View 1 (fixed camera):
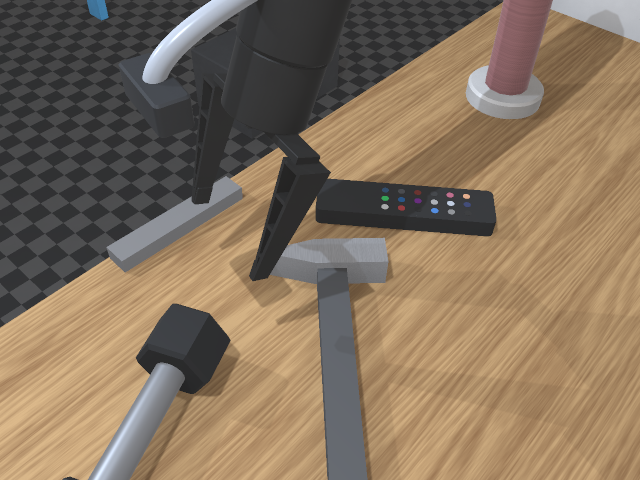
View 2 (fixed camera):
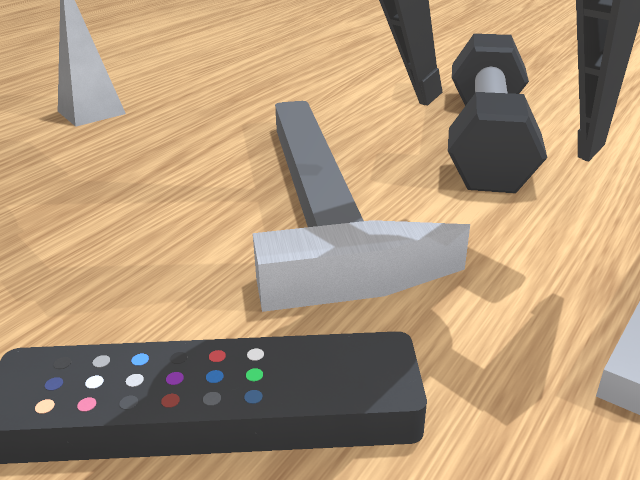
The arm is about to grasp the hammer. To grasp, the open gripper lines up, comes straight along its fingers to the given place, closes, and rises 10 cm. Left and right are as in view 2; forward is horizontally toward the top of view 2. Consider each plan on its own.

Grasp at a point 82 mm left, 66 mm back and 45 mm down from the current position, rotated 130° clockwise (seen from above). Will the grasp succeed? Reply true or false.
false

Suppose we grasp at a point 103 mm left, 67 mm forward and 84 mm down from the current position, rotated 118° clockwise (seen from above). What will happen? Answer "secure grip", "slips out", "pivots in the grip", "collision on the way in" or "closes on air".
collision on the way in

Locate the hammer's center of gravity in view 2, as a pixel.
[339, 249]
